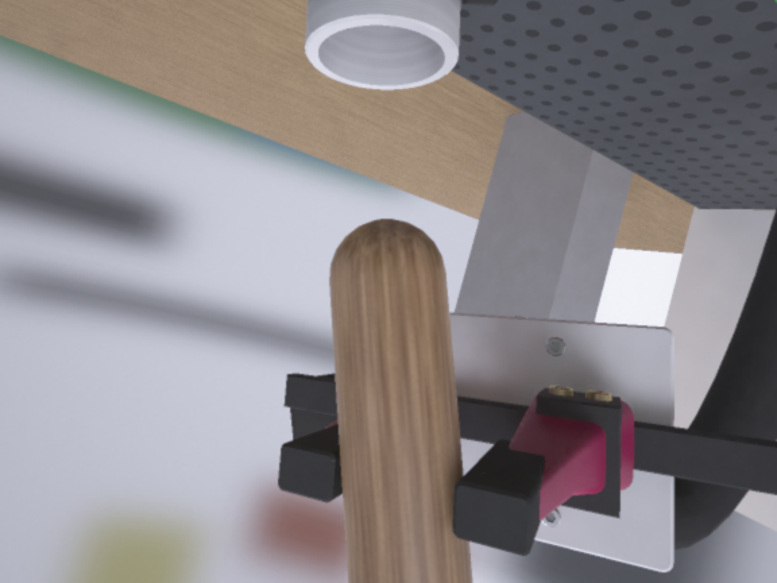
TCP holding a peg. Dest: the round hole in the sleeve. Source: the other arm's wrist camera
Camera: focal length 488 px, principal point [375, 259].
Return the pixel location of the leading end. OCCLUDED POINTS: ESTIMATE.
[383, 220]
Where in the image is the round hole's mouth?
[381, 59]
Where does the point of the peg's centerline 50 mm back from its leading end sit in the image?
[406, 529]
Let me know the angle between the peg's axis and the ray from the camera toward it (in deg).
80°
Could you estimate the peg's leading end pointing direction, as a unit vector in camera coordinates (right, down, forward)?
[-0.07, -0.99, 0.09]
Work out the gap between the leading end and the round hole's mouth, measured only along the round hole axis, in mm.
27 mm
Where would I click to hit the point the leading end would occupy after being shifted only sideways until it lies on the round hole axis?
[373, 219]
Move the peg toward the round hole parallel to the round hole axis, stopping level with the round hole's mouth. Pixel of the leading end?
[390, 62]
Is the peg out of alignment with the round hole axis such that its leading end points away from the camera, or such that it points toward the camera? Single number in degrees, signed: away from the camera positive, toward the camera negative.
2
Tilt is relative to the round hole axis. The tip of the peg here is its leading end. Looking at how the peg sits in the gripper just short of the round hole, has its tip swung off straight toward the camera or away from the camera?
Its tip has swung 2° away from the camera.
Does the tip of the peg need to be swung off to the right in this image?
Yes.
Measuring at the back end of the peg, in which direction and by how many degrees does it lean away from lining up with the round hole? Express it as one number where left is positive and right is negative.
-7°
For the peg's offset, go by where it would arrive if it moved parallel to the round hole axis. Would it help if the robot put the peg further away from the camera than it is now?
No
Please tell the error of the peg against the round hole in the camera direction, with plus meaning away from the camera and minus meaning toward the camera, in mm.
+1 mm
